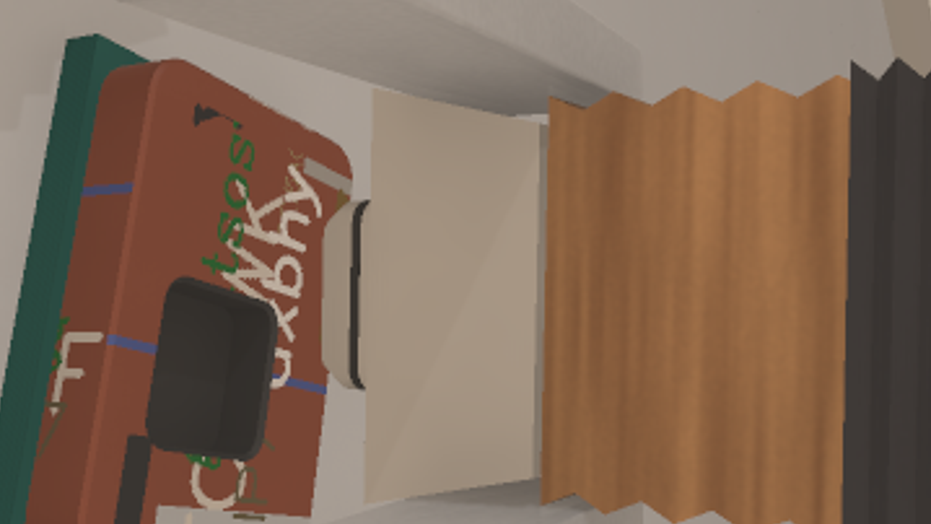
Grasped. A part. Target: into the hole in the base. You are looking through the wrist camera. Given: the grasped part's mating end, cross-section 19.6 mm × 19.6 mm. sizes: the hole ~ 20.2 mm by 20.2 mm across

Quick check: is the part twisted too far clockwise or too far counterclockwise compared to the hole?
counterclockwise
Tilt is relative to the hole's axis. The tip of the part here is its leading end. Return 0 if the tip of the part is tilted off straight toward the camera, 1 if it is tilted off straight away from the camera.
1
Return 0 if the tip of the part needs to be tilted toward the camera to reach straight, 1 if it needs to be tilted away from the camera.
0
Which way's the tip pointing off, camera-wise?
Away from the camera.
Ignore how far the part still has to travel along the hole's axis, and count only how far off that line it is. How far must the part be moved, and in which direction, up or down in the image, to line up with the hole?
9.3 mm down
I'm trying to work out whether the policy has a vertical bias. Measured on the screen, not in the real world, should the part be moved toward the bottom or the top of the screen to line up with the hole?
Bottom
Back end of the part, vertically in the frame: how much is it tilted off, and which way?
2°, down
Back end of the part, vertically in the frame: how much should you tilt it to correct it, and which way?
2°, up
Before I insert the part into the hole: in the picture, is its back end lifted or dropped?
Dropped
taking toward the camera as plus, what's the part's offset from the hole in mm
+7.2 mm
